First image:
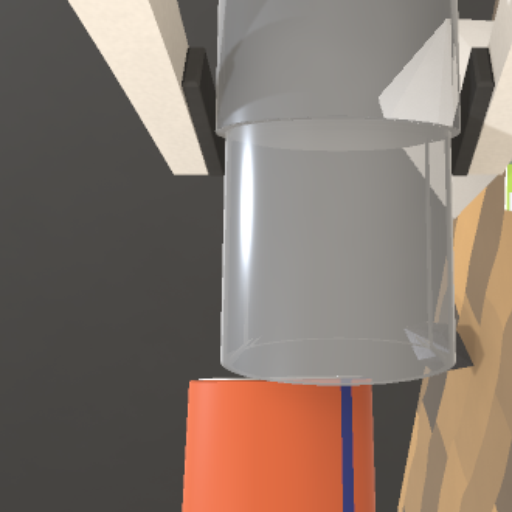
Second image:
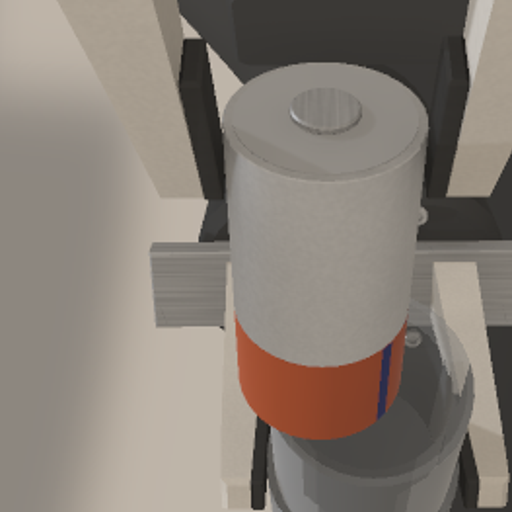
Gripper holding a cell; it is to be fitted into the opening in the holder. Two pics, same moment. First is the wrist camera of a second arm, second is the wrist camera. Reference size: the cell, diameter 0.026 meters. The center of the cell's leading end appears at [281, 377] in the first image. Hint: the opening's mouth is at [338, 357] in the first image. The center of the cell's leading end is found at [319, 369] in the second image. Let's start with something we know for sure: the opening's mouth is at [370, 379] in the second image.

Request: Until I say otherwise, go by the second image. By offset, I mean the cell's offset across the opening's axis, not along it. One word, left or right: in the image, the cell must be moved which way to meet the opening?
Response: right

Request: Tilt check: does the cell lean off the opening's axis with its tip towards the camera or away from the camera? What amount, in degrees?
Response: towards, 12 degrees

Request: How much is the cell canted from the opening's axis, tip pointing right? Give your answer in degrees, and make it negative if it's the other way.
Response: 0

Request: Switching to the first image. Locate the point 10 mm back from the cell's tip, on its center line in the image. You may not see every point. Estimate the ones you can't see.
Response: [280, 453]

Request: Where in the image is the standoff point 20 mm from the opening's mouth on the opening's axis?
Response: [338, 503]

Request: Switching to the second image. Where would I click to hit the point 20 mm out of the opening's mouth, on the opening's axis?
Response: [376, 318]

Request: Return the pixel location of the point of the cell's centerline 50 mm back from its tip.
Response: [325, 114]

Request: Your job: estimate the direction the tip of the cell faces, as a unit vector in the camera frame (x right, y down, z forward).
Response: [-0.02, 0.80, 0.59]

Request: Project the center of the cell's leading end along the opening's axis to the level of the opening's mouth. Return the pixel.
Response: [319, 376]

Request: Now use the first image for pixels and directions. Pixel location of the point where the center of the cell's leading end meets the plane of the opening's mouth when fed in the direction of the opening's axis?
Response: [281, 358]
